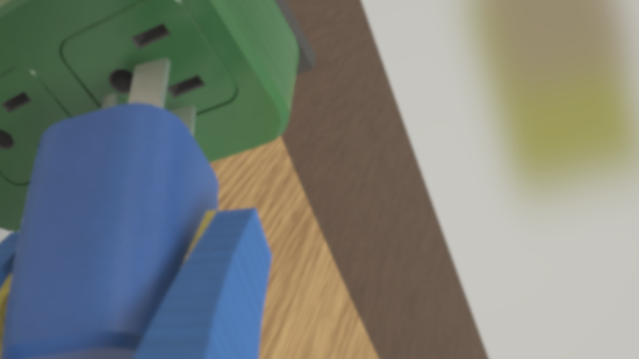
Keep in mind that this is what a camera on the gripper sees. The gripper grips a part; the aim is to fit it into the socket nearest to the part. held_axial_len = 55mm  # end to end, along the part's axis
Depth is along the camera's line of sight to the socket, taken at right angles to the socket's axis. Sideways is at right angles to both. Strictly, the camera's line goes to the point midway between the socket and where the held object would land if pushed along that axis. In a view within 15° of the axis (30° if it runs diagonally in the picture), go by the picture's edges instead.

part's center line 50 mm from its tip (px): [112, 352]
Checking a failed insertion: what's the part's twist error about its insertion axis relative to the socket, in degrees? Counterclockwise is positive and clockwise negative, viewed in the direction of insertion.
-11°
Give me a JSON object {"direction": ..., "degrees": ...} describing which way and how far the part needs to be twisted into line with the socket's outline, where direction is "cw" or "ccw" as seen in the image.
{"direction": "ccw", "degrees": 11}
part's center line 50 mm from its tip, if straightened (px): [62, 330]
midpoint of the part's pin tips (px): [142, 93]
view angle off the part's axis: 47°
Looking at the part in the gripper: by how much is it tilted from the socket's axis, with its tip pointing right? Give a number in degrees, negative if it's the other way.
-9
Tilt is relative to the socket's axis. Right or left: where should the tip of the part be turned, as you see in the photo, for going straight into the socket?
right
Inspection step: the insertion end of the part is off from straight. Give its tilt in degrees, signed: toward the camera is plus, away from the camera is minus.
4°
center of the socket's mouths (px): [146, 71]
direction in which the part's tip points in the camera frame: [-0.18, -0.83, 0.53]
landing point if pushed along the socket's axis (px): [149, 75]
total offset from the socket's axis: 1.1 mm
